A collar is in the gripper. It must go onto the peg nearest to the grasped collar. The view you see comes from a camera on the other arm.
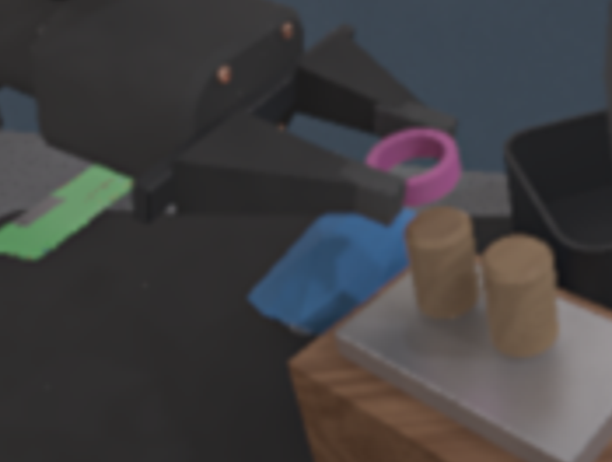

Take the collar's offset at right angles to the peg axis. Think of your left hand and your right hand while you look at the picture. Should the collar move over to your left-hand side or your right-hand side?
It should move over to the right-hand side.
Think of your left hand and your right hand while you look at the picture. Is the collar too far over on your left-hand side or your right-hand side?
It's too far over on the left-hand side.
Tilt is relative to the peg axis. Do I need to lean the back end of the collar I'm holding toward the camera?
No.
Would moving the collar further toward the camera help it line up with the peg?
Yes
